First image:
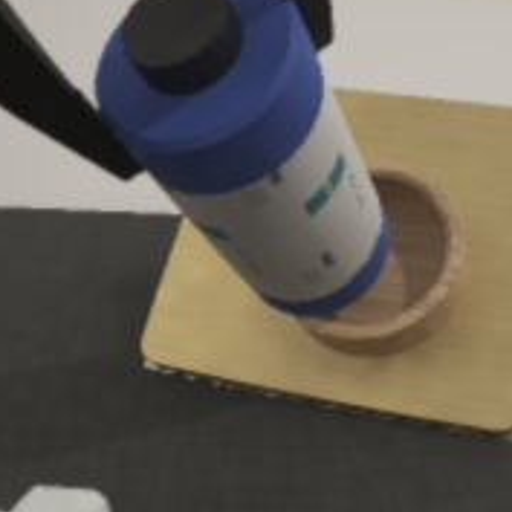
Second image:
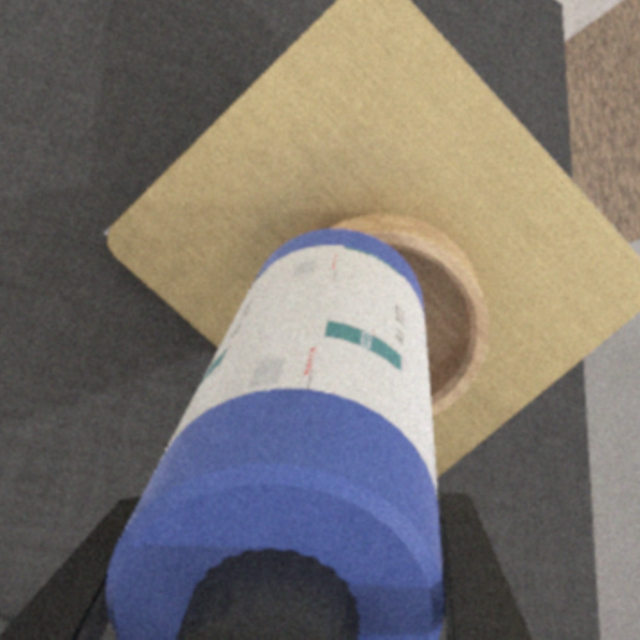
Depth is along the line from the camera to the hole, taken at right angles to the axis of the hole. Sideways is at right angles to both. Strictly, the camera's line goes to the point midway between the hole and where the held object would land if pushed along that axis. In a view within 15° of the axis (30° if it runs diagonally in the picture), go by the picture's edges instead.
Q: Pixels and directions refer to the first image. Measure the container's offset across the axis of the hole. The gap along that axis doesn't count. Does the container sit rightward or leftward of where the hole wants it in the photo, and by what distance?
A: Leftward, 15 mm
